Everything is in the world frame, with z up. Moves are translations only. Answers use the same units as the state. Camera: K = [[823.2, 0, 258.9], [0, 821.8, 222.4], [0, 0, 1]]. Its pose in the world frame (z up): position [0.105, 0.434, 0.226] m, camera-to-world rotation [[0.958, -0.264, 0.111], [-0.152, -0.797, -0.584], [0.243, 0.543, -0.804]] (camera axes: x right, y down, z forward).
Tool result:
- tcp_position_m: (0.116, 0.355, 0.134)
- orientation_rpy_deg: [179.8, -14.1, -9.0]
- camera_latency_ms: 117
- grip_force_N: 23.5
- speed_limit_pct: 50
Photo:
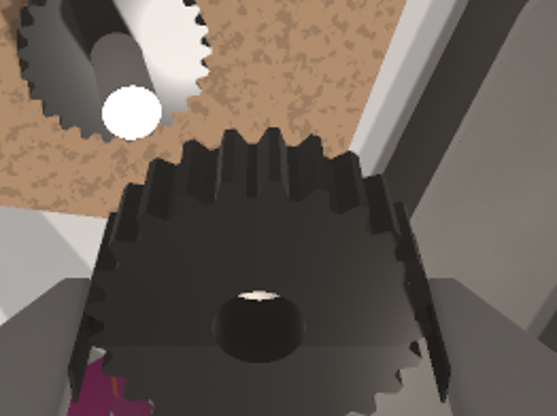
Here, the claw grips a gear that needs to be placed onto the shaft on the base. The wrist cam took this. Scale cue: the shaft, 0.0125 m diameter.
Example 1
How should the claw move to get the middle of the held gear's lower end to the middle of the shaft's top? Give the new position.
(0.104, 0.352, 0.068)
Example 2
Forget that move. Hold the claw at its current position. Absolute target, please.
(0.116, 0.355, 0.134)
